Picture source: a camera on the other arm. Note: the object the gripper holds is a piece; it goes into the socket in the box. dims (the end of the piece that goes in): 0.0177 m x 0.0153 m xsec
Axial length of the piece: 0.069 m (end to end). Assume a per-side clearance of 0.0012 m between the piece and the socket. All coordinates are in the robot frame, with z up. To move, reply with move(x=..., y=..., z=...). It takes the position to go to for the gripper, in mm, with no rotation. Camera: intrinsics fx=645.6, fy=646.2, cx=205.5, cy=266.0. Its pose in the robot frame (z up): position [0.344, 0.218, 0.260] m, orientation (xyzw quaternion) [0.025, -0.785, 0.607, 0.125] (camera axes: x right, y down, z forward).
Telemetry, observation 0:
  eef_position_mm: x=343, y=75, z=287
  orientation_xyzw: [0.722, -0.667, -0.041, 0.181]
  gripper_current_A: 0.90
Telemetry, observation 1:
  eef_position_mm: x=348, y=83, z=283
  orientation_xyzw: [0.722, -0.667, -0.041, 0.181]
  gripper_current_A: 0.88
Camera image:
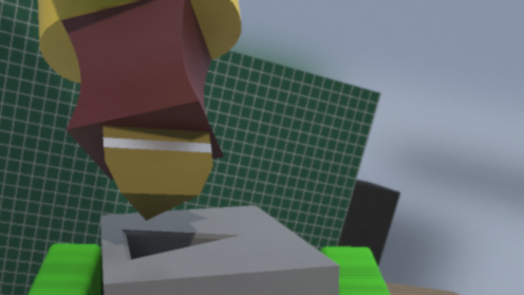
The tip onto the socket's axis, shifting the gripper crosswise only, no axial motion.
move(x=347, y=75, z=283)

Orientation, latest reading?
[0.722, -0.667, -0.041, 0.181]
